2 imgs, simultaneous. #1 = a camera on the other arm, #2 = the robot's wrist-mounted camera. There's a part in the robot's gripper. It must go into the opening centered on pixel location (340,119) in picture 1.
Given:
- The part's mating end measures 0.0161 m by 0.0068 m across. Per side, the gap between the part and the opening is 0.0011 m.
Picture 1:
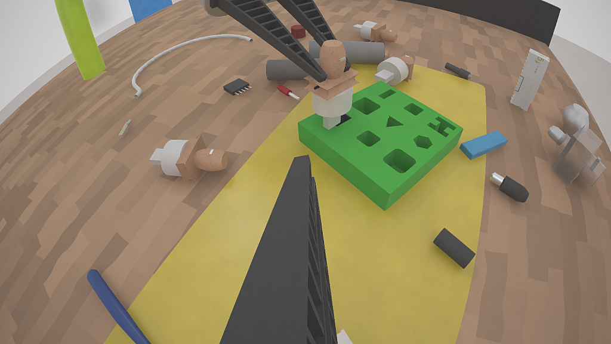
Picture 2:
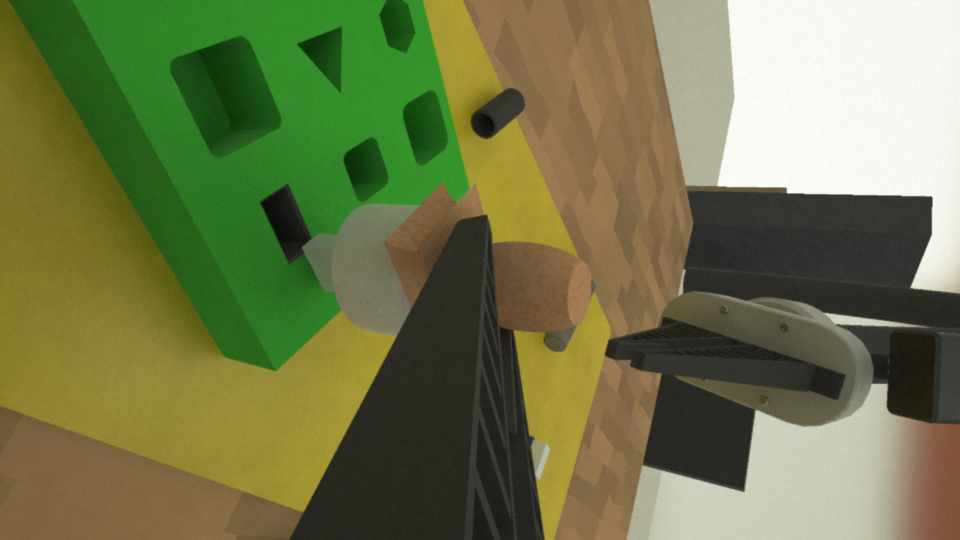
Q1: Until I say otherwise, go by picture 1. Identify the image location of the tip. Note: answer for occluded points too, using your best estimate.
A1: [331, 124]
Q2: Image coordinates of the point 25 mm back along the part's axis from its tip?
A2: [332, 102]
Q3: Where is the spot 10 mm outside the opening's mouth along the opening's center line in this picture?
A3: [341, 111]
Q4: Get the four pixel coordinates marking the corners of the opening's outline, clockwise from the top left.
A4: [330, 121], [344, 113], [350, 117], [337, 125]
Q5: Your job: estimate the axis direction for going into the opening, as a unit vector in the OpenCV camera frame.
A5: [0.05, 0.67, 0.75]
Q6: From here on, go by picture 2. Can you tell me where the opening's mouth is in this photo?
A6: [288, 224]
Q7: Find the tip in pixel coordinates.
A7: [320, 262]
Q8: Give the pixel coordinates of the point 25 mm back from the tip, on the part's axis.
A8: [386, 270]
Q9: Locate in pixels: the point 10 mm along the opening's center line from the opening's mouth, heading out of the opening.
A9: [314, 226]
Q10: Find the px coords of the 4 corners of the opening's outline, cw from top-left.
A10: [262, 202], [287, 187], [311, 244], [290, 260]
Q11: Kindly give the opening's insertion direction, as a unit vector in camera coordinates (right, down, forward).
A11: [-0.86, -0.09, 0.50]
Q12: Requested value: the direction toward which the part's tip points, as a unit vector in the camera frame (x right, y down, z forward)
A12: [-0.86, -0.09, 0.50]
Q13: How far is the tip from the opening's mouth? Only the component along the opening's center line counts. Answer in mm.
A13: 2.7 mm
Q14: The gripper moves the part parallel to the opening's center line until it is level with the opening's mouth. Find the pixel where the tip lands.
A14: [313, 261]
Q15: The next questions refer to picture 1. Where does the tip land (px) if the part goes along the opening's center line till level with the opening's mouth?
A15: [331, 126]
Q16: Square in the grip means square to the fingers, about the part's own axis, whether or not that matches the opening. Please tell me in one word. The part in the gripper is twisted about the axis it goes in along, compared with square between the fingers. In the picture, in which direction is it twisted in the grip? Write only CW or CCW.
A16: CCW
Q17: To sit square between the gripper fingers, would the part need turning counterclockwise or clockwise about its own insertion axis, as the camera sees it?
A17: Clockwise
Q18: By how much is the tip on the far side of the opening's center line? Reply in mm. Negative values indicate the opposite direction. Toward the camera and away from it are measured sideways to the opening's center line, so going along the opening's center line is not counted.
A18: -11.7
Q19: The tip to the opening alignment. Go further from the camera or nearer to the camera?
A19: further
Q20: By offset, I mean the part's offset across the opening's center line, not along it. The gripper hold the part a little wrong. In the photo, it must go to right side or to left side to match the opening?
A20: Right side
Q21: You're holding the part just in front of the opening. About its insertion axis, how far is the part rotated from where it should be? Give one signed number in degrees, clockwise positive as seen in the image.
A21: -4°
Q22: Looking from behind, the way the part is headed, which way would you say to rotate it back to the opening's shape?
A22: Clockwise.
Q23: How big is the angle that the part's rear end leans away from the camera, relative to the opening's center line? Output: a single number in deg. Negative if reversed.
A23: 0
